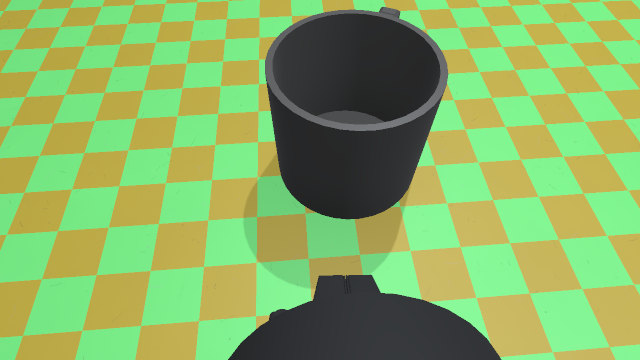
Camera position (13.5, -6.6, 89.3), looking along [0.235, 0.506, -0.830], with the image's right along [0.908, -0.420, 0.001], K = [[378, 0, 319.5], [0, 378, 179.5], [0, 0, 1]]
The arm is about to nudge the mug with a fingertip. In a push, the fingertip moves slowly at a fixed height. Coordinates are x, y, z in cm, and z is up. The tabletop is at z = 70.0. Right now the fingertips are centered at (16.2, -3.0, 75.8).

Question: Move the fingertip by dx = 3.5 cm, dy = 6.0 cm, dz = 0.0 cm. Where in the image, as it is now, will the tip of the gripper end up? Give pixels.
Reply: (353, 139)

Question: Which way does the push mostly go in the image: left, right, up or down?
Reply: up

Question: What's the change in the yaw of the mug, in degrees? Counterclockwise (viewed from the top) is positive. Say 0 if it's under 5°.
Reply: 0
